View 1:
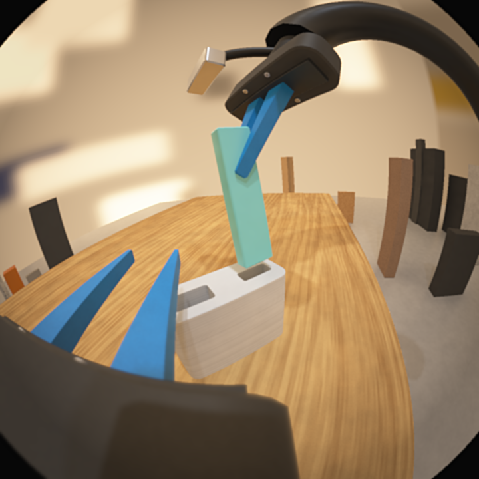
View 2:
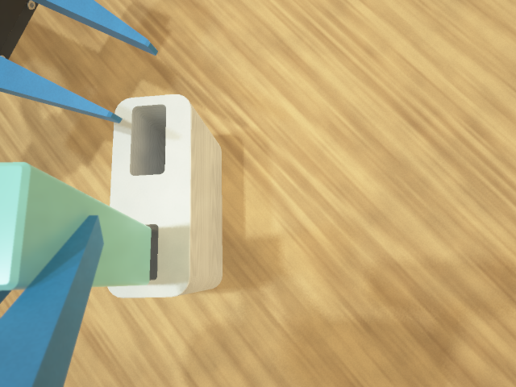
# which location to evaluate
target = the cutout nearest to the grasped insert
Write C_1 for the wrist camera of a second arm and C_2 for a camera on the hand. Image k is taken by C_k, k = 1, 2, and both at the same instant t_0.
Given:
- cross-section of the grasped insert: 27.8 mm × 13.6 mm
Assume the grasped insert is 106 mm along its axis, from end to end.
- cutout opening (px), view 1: (254, 271)
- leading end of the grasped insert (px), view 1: (255, 261)
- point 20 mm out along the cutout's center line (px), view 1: (252, 250)
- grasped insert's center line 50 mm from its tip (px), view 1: (244, 200)
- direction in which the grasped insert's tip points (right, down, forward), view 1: [0.19, 0.94, 0.28]
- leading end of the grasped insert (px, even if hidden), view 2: (136, 255)
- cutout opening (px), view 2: (144, 252)
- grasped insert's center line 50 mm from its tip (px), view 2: (95, 246)
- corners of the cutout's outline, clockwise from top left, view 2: (132, 225), (158, 223), (157, 280), (130, 280)
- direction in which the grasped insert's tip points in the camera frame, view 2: [-0.01, 0.22, 0.97]
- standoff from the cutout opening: 10 mm
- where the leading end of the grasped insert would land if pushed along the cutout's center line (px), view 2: (144, 256)
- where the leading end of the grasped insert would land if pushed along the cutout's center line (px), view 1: (256, 270)

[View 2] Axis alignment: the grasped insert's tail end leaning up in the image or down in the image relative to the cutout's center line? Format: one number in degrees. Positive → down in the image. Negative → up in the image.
-2

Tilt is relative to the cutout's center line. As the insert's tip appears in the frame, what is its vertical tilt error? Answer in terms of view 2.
Tip tilted down

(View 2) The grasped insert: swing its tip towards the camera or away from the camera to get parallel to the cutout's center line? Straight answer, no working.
towards

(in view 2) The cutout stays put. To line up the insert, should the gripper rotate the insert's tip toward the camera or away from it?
Rotate the tip 7° toward the camera.

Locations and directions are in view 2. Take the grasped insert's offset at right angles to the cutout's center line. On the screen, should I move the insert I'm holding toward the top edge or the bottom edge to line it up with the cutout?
top

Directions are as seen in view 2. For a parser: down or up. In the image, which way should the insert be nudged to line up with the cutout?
up

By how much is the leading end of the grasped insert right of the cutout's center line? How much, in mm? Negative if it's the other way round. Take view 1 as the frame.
2

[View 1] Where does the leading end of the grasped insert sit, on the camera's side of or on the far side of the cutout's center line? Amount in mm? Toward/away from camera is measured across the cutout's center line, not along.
far side, 1 mm

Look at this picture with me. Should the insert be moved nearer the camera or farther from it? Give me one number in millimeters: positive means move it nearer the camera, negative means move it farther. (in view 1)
+1 mm
